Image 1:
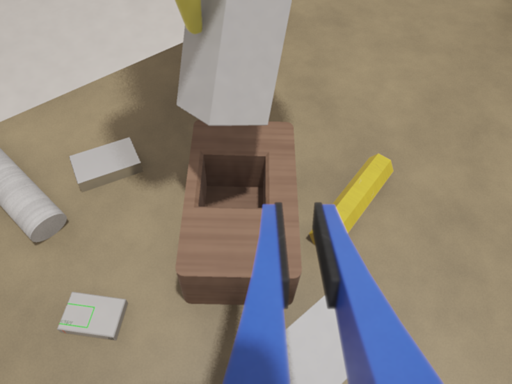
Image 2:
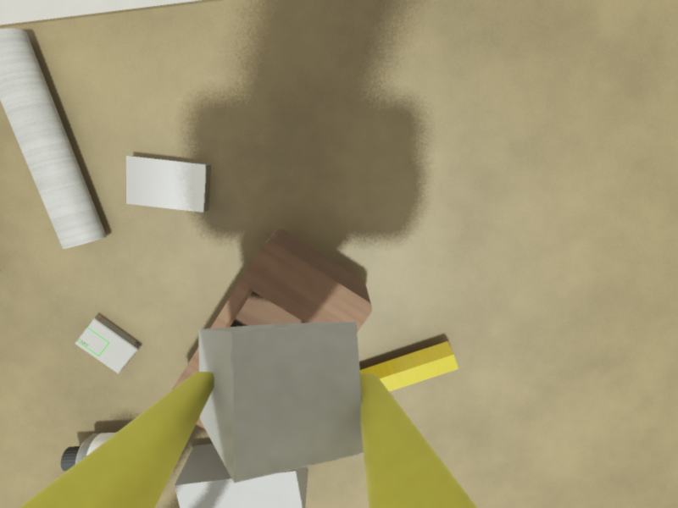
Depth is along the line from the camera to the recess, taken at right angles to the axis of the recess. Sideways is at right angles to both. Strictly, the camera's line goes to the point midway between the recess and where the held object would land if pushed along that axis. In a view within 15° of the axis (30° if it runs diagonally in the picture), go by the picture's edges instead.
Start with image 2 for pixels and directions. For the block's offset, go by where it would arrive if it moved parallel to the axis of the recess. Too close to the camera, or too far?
Too close.

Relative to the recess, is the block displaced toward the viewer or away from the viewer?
Toward the viewer

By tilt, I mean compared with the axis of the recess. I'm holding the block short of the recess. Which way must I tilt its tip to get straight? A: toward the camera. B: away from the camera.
A

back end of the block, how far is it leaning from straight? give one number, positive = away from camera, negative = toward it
-30°

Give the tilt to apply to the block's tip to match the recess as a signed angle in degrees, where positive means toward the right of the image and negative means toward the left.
+14°

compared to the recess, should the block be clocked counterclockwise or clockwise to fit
clockwise

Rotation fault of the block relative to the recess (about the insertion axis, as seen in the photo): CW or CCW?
CCW

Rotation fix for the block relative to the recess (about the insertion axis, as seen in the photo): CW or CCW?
CW

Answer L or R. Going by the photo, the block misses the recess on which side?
L

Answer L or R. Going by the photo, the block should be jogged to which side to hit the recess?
R
